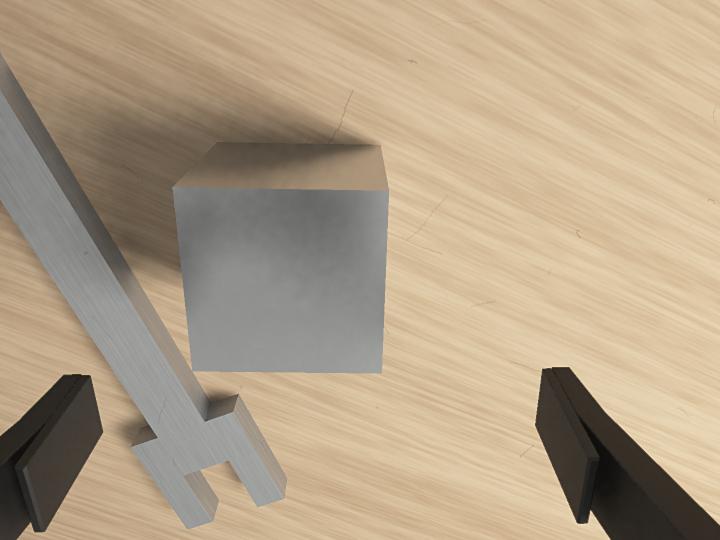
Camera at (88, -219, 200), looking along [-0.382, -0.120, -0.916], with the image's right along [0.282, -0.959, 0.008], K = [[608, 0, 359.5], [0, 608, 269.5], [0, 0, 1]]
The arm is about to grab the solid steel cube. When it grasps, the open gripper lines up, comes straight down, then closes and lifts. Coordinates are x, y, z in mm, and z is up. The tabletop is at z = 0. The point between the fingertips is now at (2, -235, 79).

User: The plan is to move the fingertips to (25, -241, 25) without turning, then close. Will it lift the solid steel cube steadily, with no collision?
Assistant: Yes
